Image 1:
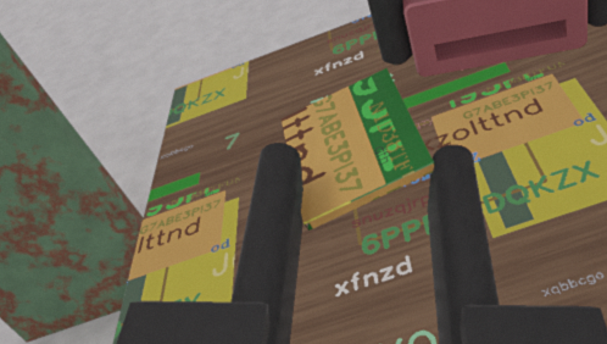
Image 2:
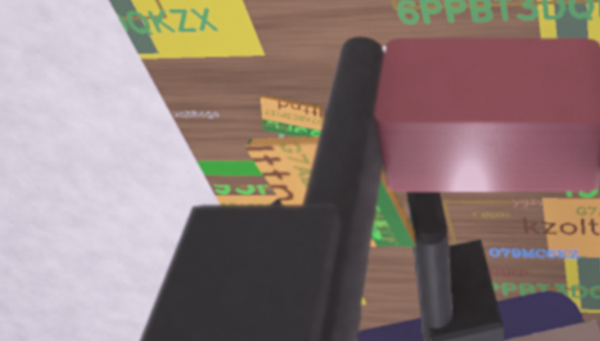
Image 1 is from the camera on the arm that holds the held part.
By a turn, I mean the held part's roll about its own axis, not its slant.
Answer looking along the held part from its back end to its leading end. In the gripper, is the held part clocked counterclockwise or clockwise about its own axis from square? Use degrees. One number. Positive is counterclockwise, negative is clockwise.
+23
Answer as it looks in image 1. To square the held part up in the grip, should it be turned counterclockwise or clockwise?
Clockwise
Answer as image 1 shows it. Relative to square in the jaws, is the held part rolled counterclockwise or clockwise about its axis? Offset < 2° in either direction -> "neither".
Counterclockwise
